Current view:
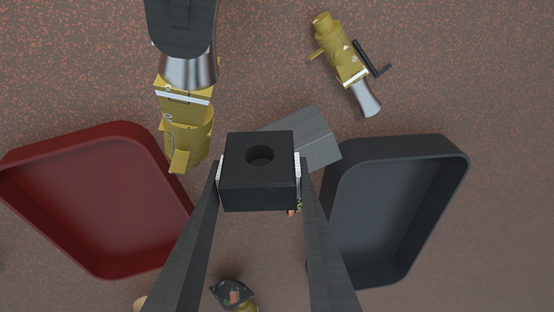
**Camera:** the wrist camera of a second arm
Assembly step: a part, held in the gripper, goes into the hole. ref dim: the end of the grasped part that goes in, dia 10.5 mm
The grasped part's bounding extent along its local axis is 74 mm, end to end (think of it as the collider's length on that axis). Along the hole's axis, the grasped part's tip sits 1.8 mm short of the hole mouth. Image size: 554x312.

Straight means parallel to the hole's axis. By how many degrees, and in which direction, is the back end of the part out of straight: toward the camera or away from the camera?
13.9°, toward the camera
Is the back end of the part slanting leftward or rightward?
It slants rightward.
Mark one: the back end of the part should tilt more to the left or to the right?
left
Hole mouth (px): [259, 155]
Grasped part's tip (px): [187, 158]
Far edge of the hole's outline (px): [256, 145]
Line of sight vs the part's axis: 34.0°
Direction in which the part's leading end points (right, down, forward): [-0.25, 0.57, 0.79]
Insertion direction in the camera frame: [0.05, 0.71, 0.71]
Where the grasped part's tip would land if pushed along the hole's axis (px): [188, 162]
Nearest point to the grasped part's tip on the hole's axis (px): [259, 151]
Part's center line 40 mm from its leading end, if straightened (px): [152, 64]
